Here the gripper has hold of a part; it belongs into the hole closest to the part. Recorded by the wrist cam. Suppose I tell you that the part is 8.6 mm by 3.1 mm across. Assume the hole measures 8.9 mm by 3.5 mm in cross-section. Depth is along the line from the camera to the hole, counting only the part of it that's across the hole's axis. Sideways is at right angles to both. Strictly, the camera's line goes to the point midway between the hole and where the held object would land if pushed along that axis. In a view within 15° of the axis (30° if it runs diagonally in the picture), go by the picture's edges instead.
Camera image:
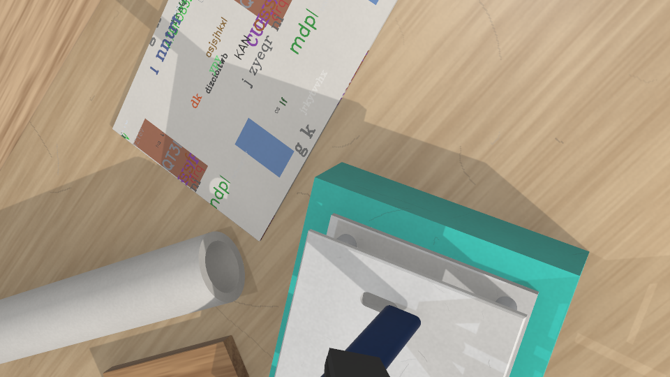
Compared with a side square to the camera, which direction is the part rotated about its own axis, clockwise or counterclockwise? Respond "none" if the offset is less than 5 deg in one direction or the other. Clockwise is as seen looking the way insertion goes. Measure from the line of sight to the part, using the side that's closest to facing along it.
counterclockwise
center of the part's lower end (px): (402, 316)
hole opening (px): (378, 304)
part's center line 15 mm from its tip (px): (377, 346)
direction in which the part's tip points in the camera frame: [0.40, -0.25, 0.88]
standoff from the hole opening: 2.3 mm
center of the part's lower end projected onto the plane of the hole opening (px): (405, 312)
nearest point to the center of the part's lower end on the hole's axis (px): (375, 308)
